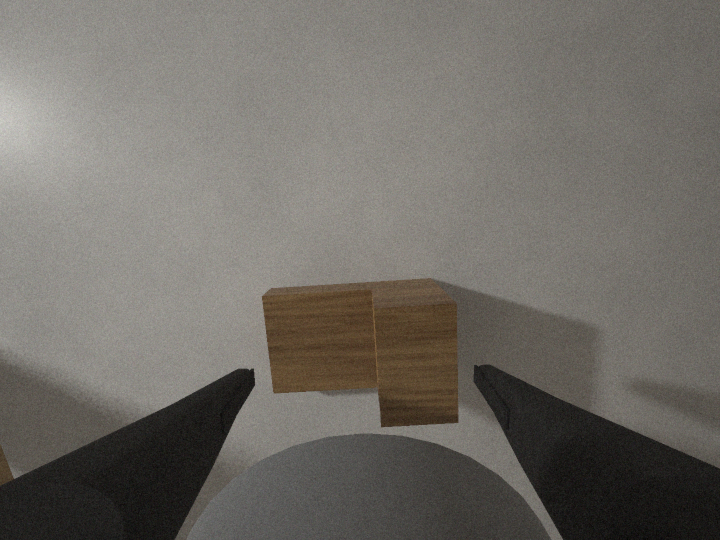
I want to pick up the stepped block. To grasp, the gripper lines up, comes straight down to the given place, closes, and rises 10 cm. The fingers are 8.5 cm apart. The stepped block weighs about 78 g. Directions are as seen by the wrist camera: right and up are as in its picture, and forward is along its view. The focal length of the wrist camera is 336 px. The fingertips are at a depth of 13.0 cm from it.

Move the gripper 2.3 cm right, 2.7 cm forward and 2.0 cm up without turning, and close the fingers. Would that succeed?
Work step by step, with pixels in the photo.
Open fingertips: (322, 314) and (503, 311)
Their height above the table: 2.4 cm
Way in: clear.
The fingers overlap it by 2.5 cm from their tips.
Width at the pads: 3.1 cm
Once gripped, the pads press on it head-on.
Weight: about 78 g
Center of mass: (375, 340), 2.2 cm horizontally from the middle of where it's gripped
The pads can hold that.
Answer: Yes
